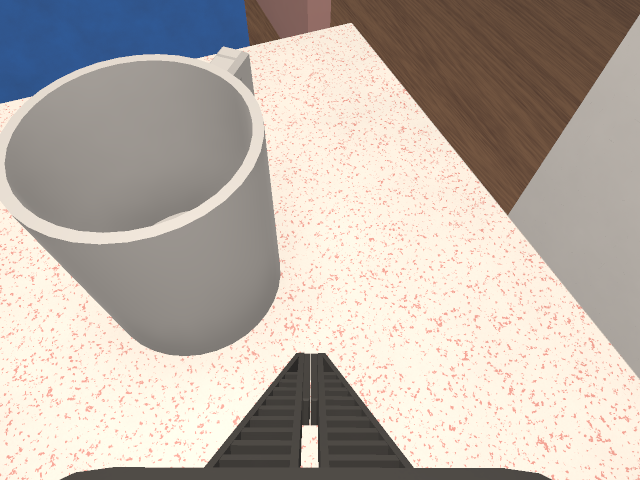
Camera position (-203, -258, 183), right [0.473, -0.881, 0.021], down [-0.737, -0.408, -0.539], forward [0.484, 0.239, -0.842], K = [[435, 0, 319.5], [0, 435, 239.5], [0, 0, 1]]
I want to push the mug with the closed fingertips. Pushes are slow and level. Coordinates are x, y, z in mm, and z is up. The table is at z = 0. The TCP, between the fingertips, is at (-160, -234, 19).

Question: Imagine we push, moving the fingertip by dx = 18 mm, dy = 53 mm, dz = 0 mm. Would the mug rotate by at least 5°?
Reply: No.

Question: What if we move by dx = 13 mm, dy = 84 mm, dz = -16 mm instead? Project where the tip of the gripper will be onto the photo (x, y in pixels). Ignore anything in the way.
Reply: (167, 265)

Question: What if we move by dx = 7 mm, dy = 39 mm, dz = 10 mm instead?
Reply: (230, 292)
